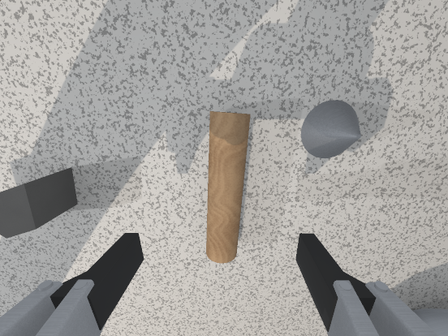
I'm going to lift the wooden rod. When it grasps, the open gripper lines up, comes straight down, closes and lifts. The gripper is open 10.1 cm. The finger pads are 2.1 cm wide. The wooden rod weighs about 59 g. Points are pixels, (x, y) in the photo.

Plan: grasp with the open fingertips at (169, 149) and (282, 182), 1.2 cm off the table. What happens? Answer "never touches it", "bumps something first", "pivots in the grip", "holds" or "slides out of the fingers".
holds
